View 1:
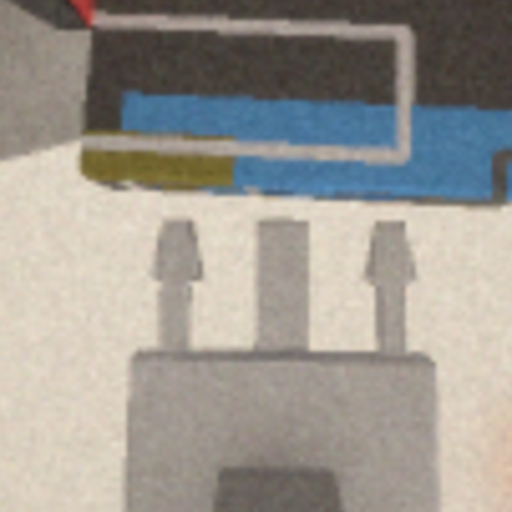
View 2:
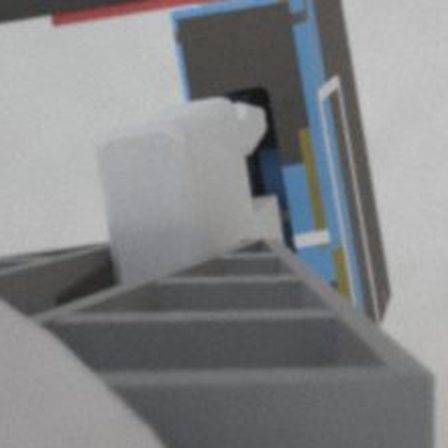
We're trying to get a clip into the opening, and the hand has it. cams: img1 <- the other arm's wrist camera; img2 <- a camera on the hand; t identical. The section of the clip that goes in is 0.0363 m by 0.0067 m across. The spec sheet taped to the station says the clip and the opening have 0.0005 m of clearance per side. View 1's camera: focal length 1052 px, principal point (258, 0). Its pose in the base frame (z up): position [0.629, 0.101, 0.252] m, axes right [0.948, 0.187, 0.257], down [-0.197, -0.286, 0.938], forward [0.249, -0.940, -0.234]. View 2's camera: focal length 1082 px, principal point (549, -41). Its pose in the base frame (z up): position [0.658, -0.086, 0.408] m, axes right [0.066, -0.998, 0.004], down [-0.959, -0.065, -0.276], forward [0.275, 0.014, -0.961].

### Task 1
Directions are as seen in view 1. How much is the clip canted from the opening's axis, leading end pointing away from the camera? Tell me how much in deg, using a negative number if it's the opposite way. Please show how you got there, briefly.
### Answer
If it were straight, the clip would be seen about 87° from end-on
It's seen about 87° from end-on
Its back end leans 87 - 87 = 0°
=> 0
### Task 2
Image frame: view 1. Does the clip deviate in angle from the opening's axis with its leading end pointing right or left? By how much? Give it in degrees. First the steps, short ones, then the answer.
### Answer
Leading end at (283, 220)
30 mm back along its center line: (281, 452)
If it were straight, that would be at (273, 451)
The difference has a component of 8.8 px right
At about 7.65 px/mm, that's 8.8 / 7.65 = 1.2 mm
Its back end leans asin(1.2 / 30) = 2° that way, so its leading end points left
=> left, 2 degrees
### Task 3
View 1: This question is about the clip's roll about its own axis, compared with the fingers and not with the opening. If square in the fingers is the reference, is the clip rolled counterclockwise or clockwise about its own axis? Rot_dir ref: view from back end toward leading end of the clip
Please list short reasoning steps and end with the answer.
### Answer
Across its leading end, its midline runs from (165, 219) to (402, 222)
Square in the fingers, that would run from (165, 218) to (399, 223)
So it's rolled about 8° counterclockwise
=> counterclockwise
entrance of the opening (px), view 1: (287, 193)
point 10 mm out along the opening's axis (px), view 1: (284, 267)
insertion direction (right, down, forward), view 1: [0.05, -0.97, 0.25]
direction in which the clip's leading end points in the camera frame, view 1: [0.01, -0.97, 0.26]
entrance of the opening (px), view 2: (263, 213)
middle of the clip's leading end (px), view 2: (257, 222)
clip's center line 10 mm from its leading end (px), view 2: (239, 240)
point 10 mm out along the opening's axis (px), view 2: (246, 232)
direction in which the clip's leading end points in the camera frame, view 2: [-0.02, 0.01, 1.00]
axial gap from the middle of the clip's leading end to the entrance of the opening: 3.7 mm
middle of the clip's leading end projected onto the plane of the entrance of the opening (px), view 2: (263, 215)
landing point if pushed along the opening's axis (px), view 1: (284, 193)
